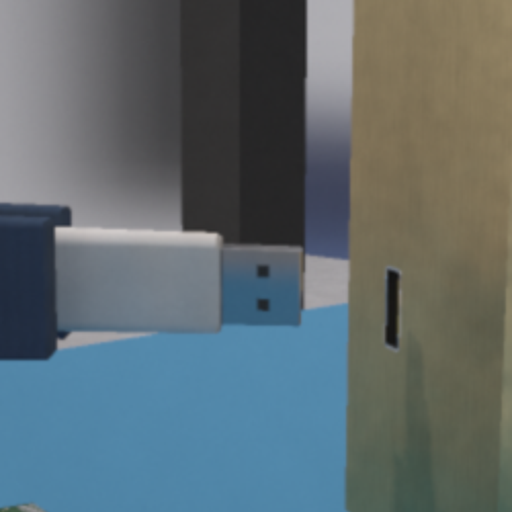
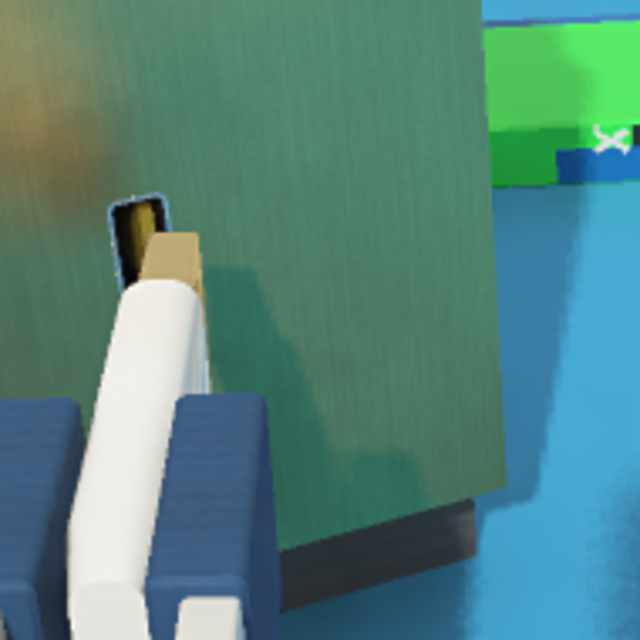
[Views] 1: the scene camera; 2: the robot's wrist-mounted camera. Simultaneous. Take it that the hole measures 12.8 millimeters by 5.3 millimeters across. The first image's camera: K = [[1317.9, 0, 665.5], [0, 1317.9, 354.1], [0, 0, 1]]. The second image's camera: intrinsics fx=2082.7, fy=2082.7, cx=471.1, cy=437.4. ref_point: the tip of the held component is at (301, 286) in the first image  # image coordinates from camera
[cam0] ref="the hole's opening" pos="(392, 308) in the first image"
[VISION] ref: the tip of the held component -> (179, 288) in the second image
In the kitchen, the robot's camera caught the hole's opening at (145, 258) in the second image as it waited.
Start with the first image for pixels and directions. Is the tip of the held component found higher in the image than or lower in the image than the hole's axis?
higher
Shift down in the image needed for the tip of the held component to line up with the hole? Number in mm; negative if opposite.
4
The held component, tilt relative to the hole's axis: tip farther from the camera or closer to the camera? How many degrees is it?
closer, 20 degrees
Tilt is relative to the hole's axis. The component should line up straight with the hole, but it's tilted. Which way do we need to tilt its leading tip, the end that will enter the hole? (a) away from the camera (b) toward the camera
a
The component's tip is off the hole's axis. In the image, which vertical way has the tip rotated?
Down
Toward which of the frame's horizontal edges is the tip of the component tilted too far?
Toward the bottom edge
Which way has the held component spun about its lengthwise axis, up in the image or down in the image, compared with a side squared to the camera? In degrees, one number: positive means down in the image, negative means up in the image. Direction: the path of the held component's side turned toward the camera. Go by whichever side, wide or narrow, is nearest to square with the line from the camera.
10
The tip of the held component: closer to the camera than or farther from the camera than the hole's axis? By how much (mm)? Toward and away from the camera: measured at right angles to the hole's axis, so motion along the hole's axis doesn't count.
0 mm
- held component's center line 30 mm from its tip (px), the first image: (95, 280)
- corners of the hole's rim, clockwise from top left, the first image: (387, 268), (400, 272), (398, 349), (385, 344)
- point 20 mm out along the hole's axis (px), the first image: (273, 313)
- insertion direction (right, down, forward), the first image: [0.81, -0.06, 0.58]
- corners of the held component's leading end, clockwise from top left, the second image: (148, 232), (197, 230), (208, 343), (161, 345)
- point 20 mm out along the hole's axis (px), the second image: (201, 348)
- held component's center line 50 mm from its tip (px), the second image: (118, 615)
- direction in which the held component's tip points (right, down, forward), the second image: [-0.03, -0.54, 0.84]
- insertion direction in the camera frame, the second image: [-0.38, -0.49, 0.78]
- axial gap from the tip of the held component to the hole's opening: 15 mm
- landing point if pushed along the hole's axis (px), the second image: (137, 222)
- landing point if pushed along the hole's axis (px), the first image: (392, 283)
